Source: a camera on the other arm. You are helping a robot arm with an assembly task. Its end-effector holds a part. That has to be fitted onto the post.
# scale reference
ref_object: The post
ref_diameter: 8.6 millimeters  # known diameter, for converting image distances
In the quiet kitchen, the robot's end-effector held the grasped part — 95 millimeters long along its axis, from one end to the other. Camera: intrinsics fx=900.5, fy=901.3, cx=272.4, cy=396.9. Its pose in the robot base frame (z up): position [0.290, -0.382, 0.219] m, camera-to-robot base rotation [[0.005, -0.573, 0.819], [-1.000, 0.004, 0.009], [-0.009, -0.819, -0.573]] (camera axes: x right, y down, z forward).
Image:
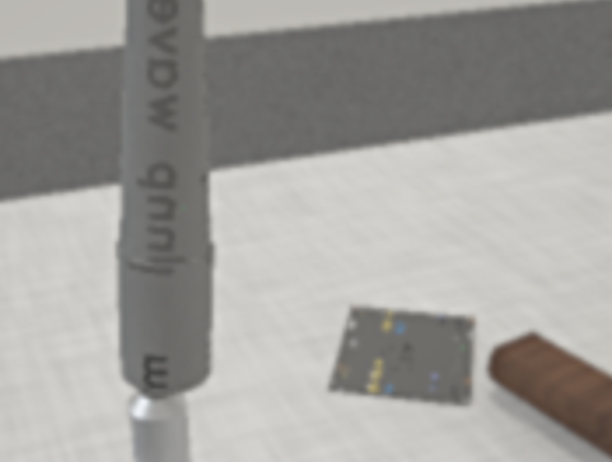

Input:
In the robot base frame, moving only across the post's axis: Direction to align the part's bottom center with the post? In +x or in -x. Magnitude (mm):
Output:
-x, 0.8 mm
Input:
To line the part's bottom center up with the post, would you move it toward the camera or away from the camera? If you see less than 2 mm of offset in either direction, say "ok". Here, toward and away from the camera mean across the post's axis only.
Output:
ok
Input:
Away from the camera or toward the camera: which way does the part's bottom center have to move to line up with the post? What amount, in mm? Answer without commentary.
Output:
toward, 0.6 mm
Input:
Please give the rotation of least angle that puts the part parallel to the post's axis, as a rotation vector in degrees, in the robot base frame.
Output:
[-4, -2, 0]
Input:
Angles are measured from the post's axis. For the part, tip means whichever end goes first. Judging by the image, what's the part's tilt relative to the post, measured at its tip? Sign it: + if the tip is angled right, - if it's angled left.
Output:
-4°
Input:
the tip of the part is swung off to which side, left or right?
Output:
left
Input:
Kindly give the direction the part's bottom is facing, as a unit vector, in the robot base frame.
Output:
[-0.04, 0.07, -1.00]
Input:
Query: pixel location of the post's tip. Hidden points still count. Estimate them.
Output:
(155,391)
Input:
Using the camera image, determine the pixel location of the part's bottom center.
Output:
(165,371)
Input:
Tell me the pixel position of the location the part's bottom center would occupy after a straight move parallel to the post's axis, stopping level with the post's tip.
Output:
(167,387)
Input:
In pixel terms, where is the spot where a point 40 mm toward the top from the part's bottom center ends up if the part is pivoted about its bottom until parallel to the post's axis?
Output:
(139,84)
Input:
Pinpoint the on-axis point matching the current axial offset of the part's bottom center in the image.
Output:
(154,375)
